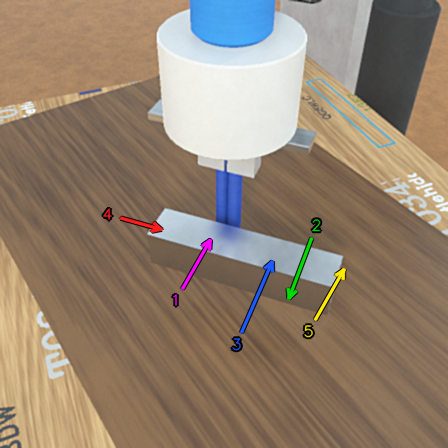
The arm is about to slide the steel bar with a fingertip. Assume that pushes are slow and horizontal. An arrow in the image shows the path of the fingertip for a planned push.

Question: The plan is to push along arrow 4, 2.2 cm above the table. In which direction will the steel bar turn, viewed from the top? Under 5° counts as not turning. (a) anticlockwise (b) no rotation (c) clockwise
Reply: b
